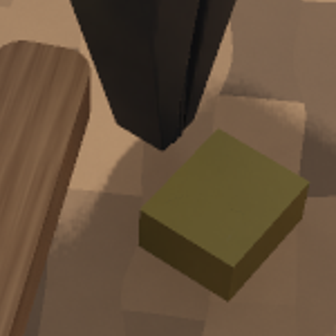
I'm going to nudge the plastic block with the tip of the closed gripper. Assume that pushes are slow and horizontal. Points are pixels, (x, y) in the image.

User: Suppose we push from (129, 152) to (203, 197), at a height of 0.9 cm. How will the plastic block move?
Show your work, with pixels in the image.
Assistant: In the image, it goes mostly right.
The center of mass is at (223, 214).
The push's line passes through the center of mass.
Pushing right, through the center of mass, slides it with almost no turn.
Answer: It slides along with almost no turn.
